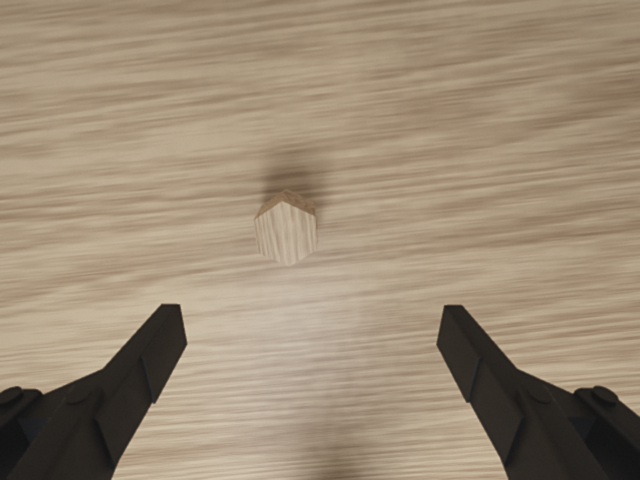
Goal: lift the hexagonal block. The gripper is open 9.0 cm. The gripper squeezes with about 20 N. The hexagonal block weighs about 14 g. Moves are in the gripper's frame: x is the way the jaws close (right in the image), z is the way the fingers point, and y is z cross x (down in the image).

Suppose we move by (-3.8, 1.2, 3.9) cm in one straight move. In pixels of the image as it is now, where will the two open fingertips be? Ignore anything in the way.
(139, 294) and (327, 294)

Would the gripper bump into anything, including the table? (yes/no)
no

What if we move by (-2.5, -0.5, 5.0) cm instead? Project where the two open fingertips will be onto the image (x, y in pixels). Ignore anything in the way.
(170, 250) and (353, 251)

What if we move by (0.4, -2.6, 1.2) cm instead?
(196, 242) and (450, 244)

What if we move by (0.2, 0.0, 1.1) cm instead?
(201, 306) and (435, 307)

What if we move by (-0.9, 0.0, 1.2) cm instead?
(172, 304) and (405, 304)
